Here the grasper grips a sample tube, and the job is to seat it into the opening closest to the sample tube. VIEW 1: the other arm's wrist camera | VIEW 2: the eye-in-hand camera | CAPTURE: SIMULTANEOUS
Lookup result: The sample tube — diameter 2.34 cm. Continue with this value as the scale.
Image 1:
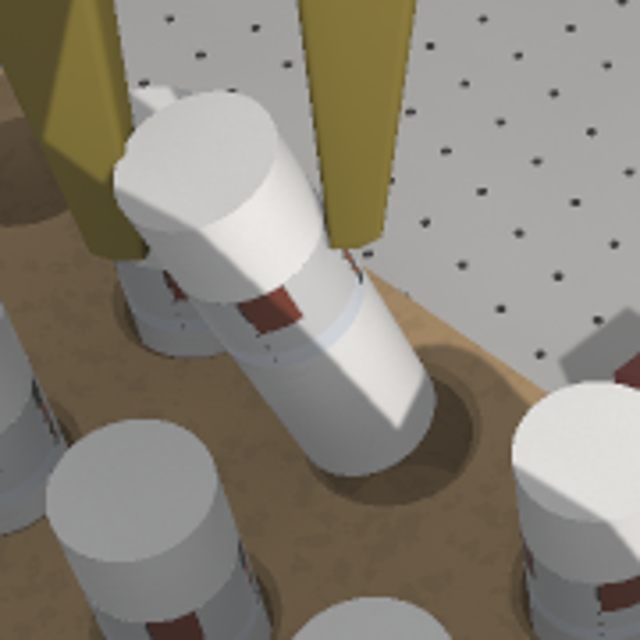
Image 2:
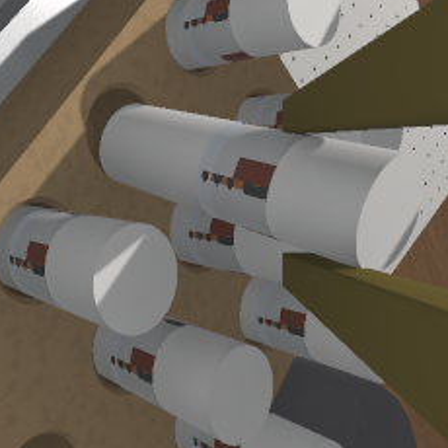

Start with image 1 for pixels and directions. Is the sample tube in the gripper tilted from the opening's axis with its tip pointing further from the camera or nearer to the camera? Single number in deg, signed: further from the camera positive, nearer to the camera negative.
0
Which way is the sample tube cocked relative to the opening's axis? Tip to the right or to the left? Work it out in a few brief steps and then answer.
Tip at [368, 415]
50 mm back along its center line: [246, 236]
If it were straight, that would be at [322, 213]
The difference has a component of 79.6 px to the left
At about 7.17 px/mm, that's 79.6 / 7.17 = 11.1 mm
Its tail end leans asin(11.1 / 50) = 13° that way, so its tip points to the right
So: right
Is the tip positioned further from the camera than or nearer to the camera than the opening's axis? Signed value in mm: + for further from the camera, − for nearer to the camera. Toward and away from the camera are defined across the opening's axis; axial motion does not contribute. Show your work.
Image 1: tip at [368, 415], opening at [391, 430]
Image 2: tip at [127, 142], opening at [125, 131]
Let g be the gap along the axis, d the offset away from image 1's camera, and s the offset to the right in image 1
s ≈ -3.2 mm
In image 1 it looks 3.1 mm out along the axis: 0.58 g + 0.82 d + 0.01 s = 3.1
In image 2 it looks 0.5 mm out along the axis: 0.68 g - 0.73 d - 0.09 s = 0.5
Solving: g = 2.5 mm, d = 2.0 mm
So: 2.0
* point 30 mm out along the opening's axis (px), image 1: [367, 317]
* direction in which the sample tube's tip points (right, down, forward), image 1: [0.22, 0.49, 0.84]
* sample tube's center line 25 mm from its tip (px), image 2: [199, 162]
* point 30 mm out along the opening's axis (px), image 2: [210, 126]
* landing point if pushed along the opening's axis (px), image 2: [122, 143]
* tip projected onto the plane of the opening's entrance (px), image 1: [370, 424]
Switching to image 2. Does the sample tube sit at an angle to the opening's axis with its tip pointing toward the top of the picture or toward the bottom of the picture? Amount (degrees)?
13° up
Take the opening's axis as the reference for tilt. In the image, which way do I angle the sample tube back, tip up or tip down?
Tip down
